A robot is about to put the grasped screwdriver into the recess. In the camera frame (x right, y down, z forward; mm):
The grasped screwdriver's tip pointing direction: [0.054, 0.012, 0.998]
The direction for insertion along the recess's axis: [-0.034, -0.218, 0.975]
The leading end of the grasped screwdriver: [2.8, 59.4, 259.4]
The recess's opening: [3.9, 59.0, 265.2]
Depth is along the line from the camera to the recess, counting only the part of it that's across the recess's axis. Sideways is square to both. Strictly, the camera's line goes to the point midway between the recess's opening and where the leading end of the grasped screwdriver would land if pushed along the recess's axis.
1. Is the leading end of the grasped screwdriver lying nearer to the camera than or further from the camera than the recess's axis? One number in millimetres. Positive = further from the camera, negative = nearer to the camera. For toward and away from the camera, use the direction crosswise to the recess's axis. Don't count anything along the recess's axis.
-0.9

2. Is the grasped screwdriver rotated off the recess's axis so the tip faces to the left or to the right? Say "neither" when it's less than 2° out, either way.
right

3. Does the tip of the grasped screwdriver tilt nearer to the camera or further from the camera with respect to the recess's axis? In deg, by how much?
further, 14°

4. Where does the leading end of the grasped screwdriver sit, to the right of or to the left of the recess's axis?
left
